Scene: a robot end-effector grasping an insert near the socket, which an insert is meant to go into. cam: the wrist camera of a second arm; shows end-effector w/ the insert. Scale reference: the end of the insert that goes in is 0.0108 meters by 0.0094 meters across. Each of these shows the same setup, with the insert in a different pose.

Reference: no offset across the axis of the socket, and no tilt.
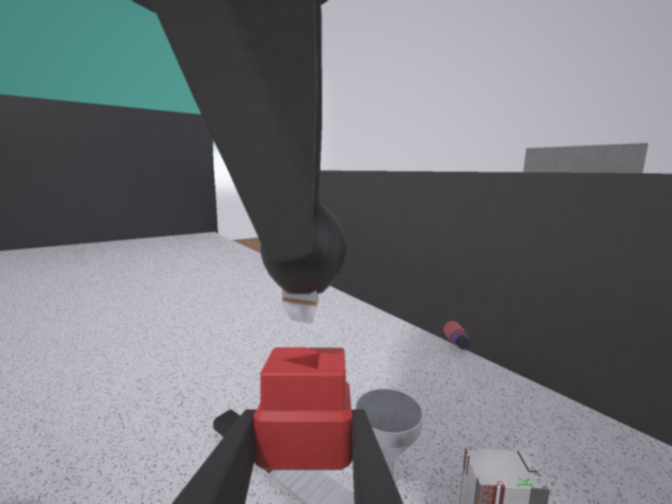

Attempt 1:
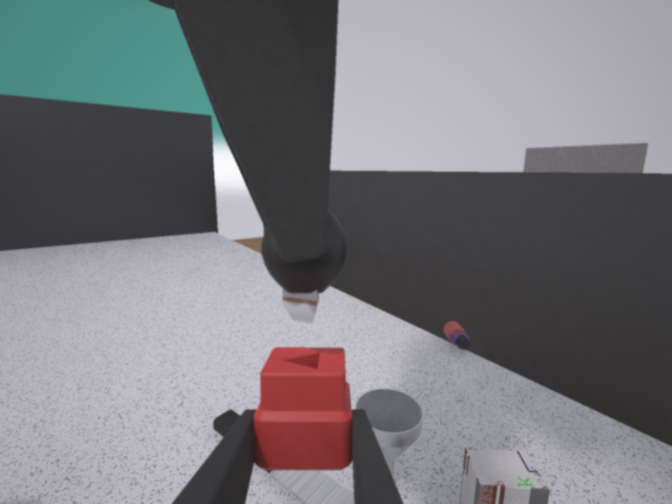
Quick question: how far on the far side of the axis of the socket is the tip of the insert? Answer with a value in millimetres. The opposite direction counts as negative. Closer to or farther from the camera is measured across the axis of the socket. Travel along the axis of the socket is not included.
0.2
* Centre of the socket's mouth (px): [305, 358]
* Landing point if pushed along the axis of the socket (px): [306, 358]

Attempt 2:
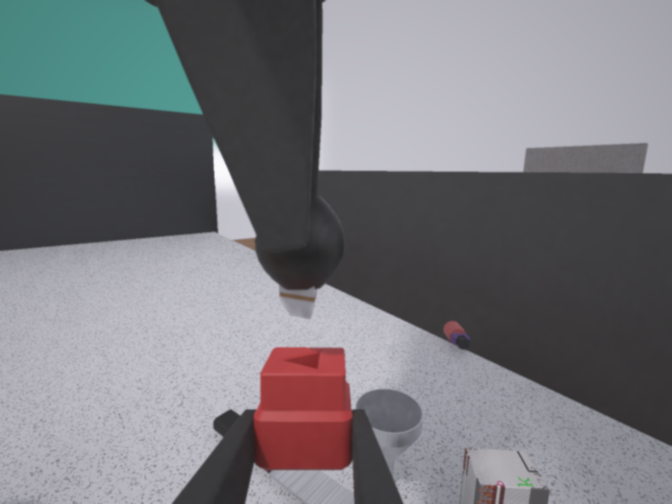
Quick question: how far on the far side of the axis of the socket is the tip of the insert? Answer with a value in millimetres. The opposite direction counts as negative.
-1.7
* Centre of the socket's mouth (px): [305, 358]
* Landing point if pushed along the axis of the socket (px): [304, 361]

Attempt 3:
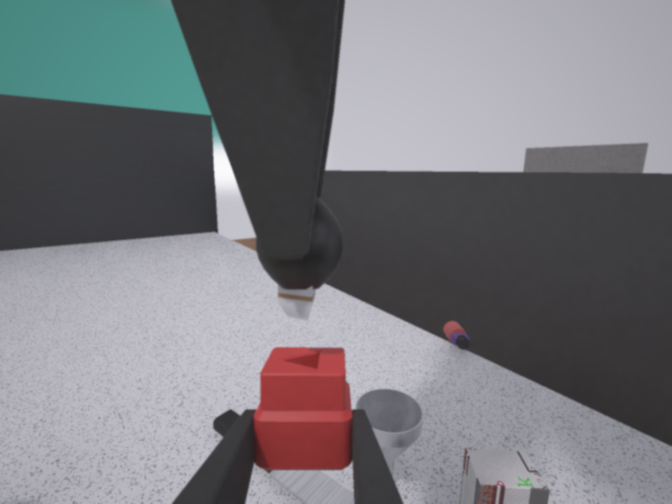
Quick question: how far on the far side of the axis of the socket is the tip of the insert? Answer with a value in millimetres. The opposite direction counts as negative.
-1.3
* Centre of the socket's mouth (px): [305, 358]
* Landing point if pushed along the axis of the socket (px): [302, 361]

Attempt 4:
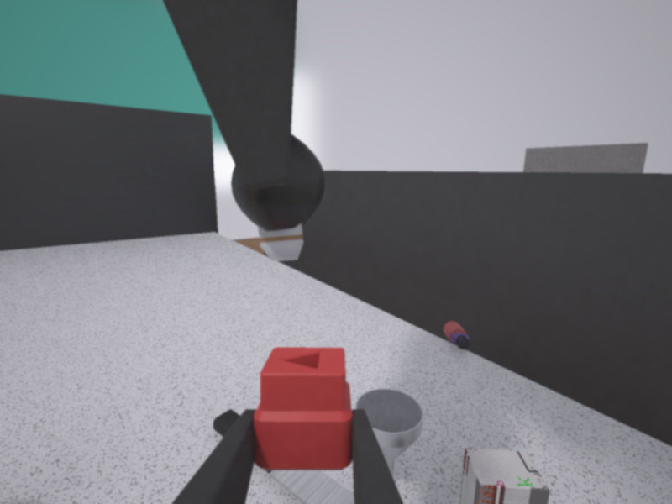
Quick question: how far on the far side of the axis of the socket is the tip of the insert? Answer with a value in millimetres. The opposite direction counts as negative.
-0.7
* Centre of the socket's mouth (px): [305, 358]
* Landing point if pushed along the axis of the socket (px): [287, 360]
